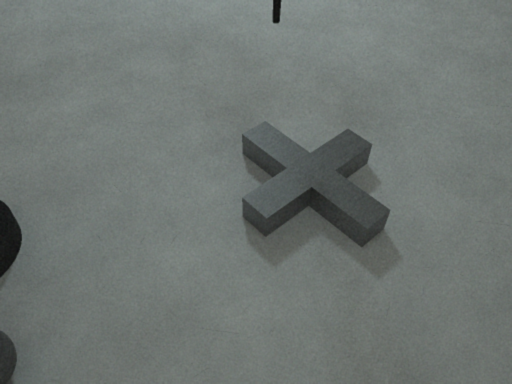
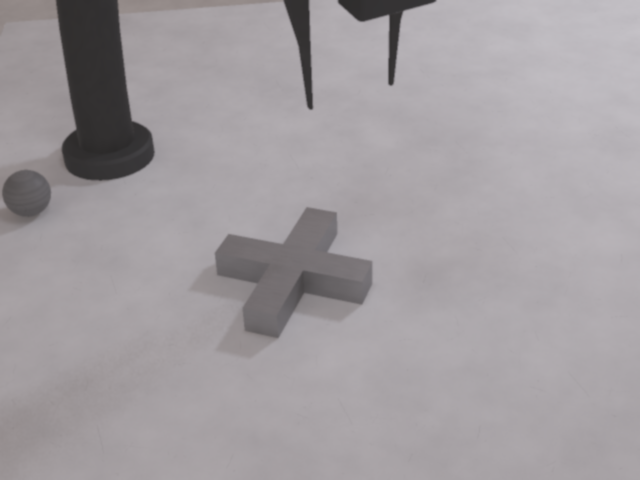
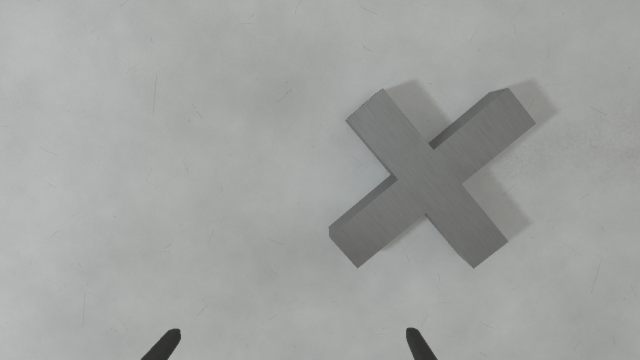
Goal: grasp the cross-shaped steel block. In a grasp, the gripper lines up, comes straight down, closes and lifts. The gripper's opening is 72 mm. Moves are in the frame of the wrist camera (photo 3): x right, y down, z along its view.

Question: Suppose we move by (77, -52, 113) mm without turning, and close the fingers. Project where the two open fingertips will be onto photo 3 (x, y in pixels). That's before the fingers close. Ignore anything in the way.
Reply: (369, 176) and (479, 175)

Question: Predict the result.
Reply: It's held firmly, and lifts cleanly.

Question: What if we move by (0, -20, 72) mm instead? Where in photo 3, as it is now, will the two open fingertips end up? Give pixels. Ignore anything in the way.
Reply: (236, 235) and (371, 234)

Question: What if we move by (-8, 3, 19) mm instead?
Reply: (181, 317) and (371, 316)

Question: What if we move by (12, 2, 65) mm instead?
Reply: (255, 279) and (396, 278)

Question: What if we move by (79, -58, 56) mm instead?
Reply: (390, 161) and (539, 160)

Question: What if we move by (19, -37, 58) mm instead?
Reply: (268, 205) and (415, 203)
